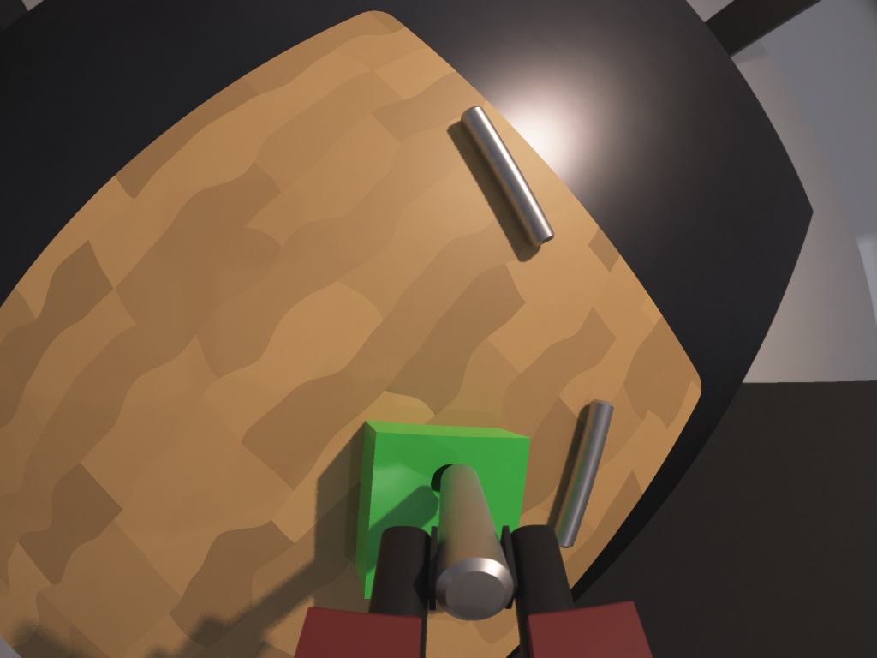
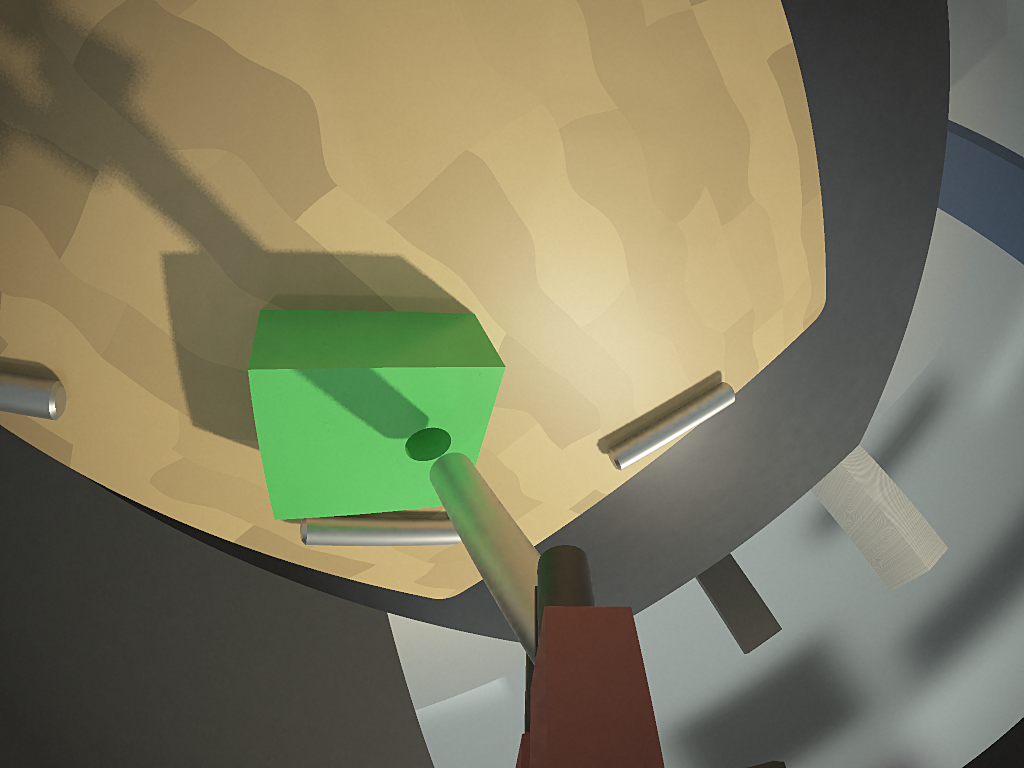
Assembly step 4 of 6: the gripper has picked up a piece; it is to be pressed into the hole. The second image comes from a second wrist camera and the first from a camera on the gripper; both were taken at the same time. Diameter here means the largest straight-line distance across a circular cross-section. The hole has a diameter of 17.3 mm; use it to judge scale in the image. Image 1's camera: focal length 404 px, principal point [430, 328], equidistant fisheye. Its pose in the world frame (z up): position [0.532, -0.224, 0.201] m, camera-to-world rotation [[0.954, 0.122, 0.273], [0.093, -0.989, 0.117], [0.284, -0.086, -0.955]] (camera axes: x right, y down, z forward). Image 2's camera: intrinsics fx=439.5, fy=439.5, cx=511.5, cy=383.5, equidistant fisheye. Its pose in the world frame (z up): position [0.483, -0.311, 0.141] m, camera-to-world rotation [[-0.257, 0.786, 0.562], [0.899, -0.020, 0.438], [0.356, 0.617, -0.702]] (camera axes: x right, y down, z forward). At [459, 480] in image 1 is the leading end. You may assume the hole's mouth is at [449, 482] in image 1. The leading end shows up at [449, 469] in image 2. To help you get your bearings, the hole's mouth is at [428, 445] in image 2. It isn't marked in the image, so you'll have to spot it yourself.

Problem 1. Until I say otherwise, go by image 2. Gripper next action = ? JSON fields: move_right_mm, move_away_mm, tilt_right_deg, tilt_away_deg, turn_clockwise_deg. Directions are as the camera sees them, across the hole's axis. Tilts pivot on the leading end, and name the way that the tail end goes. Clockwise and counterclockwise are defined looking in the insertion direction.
{"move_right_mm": -4.4, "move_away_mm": -1.1, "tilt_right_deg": -6, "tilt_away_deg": 18, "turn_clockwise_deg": 0}
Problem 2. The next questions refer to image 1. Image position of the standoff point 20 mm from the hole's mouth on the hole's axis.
[465, 495]
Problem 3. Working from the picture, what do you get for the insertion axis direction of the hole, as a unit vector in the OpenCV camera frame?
[-0.28, 0.09, 0.95]
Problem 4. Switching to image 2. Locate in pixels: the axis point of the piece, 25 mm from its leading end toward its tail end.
[475, 511]
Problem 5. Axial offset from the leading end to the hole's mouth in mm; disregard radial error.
12.8 mm
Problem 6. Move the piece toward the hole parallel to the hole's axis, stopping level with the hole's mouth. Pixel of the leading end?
[440, 443]
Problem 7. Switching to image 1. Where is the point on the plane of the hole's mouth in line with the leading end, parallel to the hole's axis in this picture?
[449, 472]
